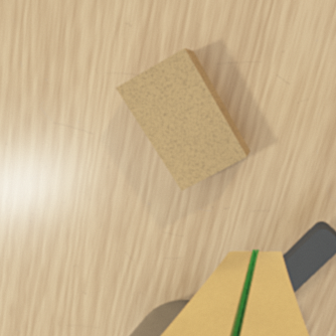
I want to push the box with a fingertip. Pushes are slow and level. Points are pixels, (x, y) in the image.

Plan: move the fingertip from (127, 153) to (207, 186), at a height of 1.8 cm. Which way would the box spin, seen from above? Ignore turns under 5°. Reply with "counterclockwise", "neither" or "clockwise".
counterclockwise
